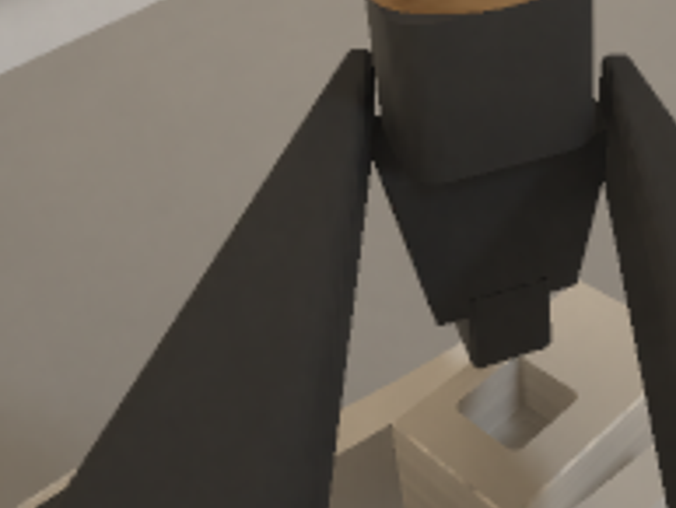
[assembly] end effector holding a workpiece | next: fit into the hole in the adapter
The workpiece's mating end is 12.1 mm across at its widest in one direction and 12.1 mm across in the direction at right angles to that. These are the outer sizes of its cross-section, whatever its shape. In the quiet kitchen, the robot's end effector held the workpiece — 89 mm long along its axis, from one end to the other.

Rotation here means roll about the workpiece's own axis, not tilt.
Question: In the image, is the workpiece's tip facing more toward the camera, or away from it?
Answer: away
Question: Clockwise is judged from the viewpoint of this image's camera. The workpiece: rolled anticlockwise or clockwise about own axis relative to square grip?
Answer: anticlockwise
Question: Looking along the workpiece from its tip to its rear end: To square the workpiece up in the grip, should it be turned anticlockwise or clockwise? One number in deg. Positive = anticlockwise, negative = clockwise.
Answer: 17.6
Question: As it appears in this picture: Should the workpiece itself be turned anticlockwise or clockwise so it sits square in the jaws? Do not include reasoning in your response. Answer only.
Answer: clockwise
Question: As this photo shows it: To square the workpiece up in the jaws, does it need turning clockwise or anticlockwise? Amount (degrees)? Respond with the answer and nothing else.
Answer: clockwise, 17.6 deg
